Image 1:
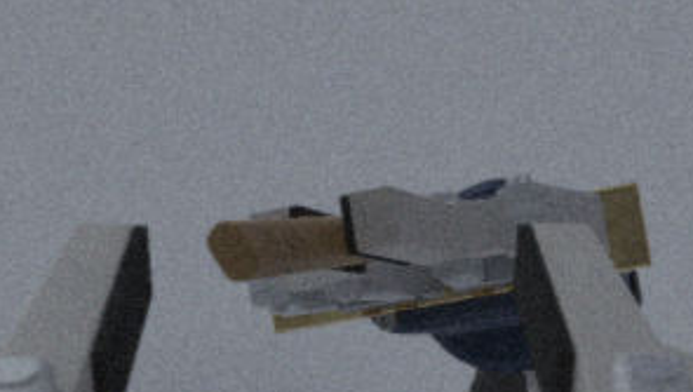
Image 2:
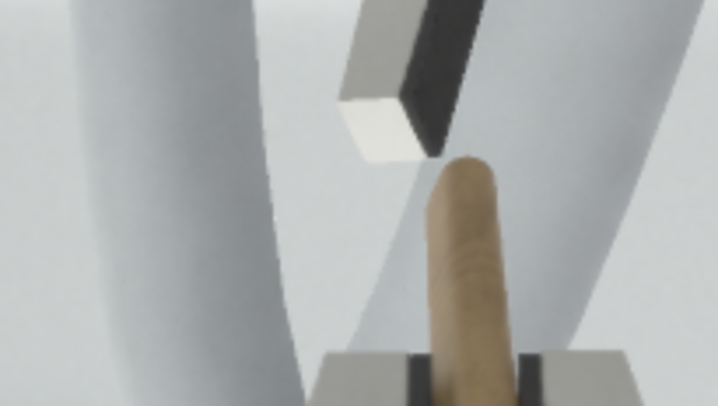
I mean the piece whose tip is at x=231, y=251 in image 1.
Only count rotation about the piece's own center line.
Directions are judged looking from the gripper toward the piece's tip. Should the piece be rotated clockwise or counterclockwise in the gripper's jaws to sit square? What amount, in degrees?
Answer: counterclockwise, 23°
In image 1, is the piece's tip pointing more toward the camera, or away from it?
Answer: toward
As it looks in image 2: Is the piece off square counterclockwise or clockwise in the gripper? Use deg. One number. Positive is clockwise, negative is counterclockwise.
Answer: 23
